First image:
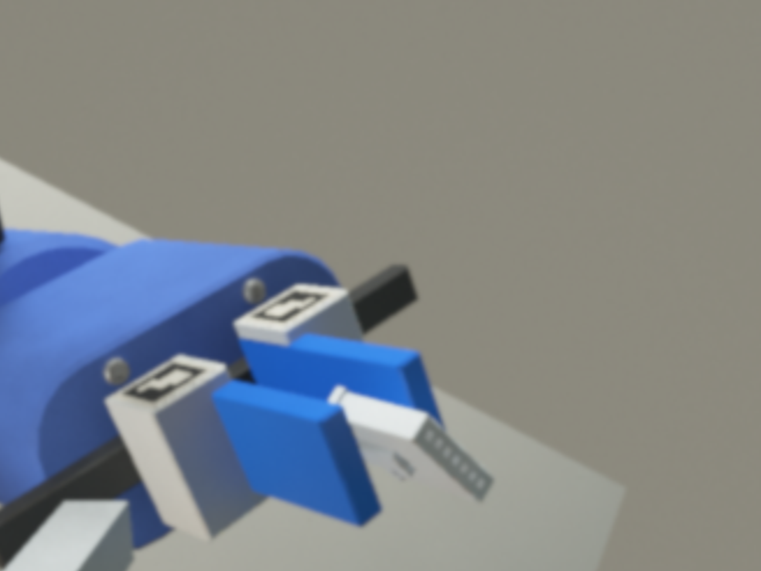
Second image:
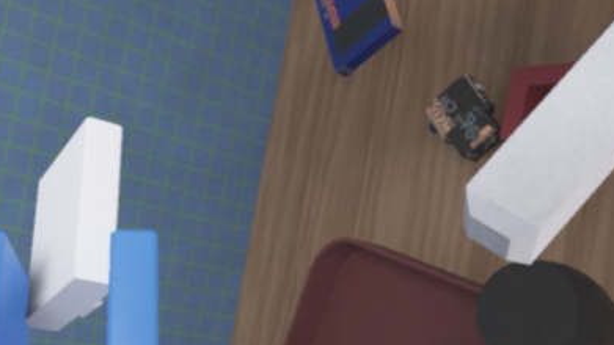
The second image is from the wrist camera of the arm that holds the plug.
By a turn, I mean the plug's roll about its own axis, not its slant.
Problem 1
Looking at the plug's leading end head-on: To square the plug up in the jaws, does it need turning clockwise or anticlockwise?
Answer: clockwise

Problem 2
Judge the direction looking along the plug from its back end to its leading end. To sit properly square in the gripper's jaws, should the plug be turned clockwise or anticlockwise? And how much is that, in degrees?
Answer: anticlockwise, 26 degrees

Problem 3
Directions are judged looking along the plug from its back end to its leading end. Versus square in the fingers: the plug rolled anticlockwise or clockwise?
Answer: clockwise
